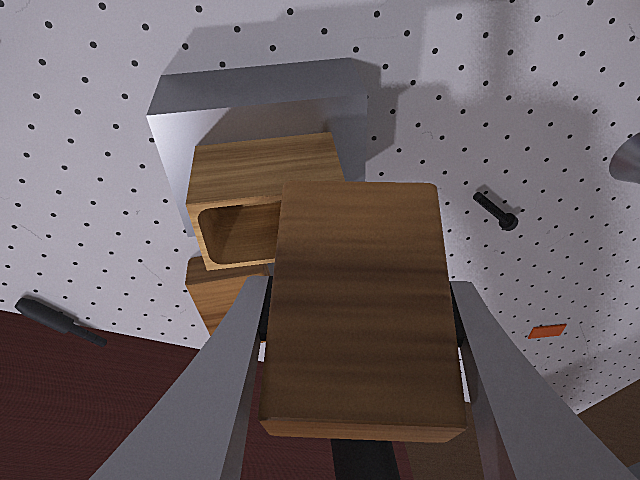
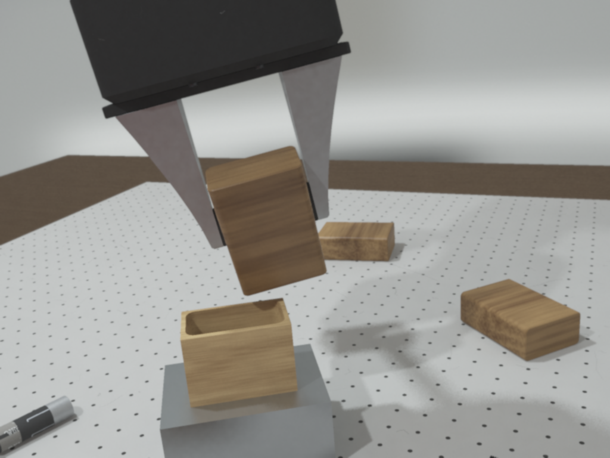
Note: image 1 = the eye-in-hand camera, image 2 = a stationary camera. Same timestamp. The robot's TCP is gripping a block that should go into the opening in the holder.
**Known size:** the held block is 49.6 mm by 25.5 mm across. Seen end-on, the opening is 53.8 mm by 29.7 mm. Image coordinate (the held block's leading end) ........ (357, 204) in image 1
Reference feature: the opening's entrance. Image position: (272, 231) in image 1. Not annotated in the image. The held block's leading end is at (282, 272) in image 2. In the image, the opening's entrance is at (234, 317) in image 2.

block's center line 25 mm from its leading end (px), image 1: (358, 269)
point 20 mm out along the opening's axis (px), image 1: (275, 268)
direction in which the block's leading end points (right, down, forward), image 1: [0.04, -0.85, 0.53]
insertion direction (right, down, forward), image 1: [-0.12, -0.67, 0.73]
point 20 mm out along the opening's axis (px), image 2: (230, 284)
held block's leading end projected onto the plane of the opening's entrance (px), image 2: (284, 295)
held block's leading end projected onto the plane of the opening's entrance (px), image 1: (350, 180)

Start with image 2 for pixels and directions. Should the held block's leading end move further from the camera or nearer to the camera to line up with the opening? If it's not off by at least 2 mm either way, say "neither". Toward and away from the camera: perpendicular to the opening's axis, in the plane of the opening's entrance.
nearer

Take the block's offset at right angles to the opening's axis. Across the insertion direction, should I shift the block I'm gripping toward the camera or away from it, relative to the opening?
I should shift it toward the camera.

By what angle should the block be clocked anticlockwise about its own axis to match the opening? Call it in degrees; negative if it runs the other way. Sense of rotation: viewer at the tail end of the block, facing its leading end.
1

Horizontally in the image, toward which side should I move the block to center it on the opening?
The left.

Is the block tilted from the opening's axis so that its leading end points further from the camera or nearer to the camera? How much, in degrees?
further, 15°

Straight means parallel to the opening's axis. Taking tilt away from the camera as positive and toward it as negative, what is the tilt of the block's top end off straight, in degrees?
-15°

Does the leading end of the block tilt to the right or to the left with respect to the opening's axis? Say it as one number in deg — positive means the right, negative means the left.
9

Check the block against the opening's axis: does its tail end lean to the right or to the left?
left

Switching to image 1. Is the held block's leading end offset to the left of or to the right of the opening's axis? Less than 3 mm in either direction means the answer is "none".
right
